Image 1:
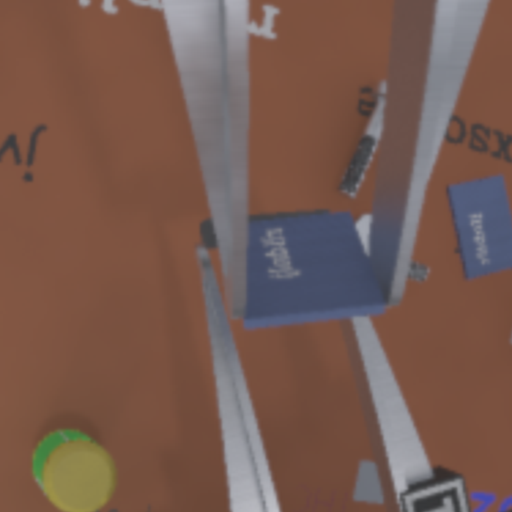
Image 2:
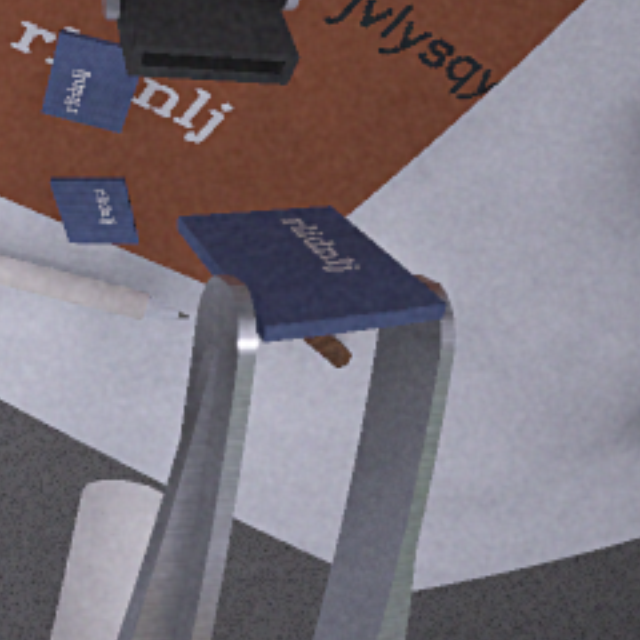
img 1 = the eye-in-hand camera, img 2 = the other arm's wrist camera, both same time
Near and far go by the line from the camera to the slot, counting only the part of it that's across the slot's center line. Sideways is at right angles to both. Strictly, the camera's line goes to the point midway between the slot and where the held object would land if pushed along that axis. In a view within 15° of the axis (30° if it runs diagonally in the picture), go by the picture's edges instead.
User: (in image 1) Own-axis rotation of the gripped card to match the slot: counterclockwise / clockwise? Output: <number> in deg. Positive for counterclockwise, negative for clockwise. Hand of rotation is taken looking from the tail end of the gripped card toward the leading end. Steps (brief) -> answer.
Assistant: Across its leading end, its midline runs from (228, 229) to (349, 215)
Matched to the slot, that would run from (228, 226) to (349, 218)
So it's rolled about 3° counterclockwise
So: -3

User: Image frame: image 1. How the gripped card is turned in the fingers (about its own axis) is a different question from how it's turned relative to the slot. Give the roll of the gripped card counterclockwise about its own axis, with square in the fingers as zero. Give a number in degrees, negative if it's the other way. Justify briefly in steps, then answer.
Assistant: Across its leading end, its midline runs from (228, 229) to (349, 215)
Square in the fingers, that would run from (228, 225) to (349, 219)
So it's rolled about 4° counterclockwise
So: 4

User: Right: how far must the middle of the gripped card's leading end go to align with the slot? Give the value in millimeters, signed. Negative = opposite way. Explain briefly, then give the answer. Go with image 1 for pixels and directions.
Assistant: Leading end at (289, 221), slot at (269, 228)
Gap along the axis ≈ 30.6 mm
Pushed straight in, it lands at (268, 226)
Its miss has a component of 0.5 px left
Scale that way ≈ 4.36 px/mm
Offset = 0.5 / 4.36 = 0.1 mm
So: 0.1

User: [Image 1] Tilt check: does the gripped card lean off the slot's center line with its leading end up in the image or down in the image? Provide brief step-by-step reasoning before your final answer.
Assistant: Leading end at (289, 221)
30 mm back along its center line: (313, 310)
If it were straight, that would be at (317, 215)
The difference has a component of 95.1 px down in the image
At about 6.09 px/mm, that's 95.1 / 6.09 = 15.6 mm
Its tail end leans asin(15.6 / 30) = 31° that way, so its leading end points up in the image
So: up
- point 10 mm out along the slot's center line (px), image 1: (275, 227)
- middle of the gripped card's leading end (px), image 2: (256, 217)
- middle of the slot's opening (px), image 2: (215, 65)
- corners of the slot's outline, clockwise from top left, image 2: (144, 54), (286, 63), (280, 76), (140, 67)
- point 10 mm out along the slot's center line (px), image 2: (227, 110)
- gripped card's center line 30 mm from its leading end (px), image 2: (352, 315)
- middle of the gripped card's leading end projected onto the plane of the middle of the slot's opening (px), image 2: (214, 67)

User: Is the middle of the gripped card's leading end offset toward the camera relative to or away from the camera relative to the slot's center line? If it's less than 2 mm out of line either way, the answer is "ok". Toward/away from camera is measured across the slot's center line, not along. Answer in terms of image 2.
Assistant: ok
